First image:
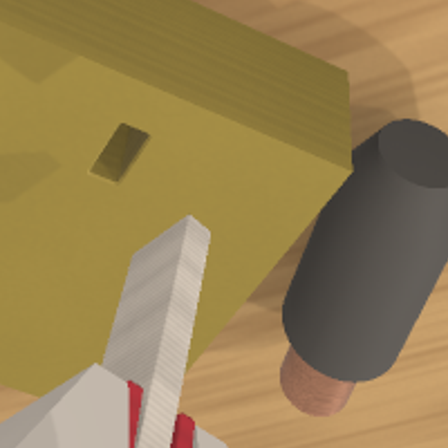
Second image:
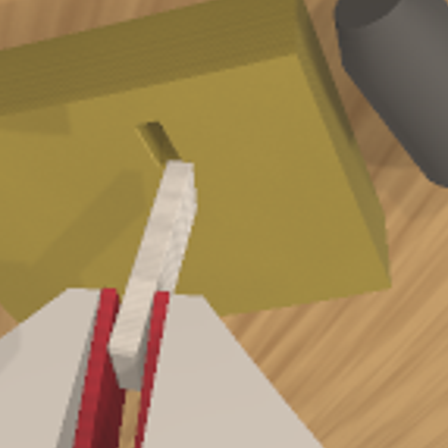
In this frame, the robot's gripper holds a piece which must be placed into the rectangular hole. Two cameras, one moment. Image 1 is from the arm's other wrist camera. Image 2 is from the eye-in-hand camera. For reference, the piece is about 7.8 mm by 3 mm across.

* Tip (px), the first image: x=172, y=240
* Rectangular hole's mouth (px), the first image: x=118, y=155
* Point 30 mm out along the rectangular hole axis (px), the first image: x=53, y=434
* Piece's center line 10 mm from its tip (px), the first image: x=152, y=325
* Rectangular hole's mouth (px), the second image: x=158, y=145
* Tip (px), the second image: x=183, y=182
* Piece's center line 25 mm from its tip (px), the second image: x=132, y=353
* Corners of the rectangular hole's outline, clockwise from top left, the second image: x=135, y=126, x=157, y=122, x=181, y=162, x=159, y=166
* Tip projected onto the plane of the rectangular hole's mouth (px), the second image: x=191, y=120
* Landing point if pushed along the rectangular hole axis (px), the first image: x=185, y=156

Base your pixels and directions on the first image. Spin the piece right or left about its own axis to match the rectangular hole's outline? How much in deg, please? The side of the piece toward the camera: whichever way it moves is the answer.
Left, 17°

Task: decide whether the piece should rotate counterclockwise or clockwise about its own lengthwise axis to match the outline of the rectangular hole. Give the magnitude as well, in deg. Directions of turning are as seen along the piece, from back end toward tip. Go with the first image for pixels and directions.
Counterclockwise, 17°

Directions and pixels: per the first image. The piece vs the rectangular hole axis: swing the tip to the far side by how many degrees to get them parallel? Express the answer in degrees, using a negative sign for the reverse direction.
-6

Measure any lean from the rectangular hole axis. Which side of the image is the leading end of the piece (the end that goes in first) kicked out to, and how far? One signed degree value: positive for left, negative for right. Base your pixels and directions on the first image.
-4°

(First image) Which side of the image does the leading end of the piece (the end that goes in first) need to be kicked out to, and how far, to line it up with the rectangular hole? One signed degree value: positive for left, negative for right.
4°
